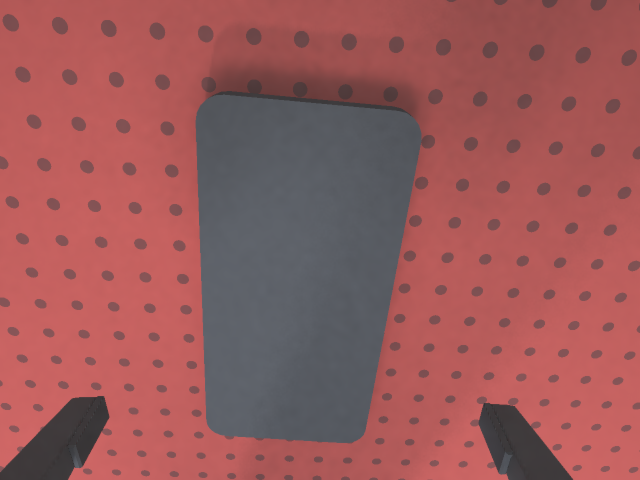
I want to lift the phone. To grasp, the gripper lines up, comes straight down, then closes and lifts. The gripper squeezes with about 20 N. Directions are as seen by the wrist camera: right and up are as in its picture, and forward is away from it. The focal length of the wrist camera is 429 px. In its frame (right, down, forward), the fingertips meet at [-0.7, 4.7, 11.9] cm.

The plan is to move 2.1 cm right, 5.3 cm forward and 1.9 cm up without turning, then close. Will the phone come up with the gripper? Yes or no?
No

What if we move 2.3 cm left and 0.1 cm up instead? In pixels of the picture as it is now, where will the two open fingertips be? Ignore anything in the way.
[25, 402] and [398, 409]

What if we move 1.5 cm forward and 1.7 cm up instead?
[132, 331] and [462, 338]

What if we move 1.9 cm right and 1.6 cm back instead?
[154, 431] and [582, 438]

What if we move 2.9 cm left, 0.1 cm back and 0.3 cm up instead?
[0, 397] and [376, 403]

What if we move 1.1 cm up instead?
[107, 364] and [480, 371]

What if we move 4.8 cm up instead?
[107, 231] and [480, 240]
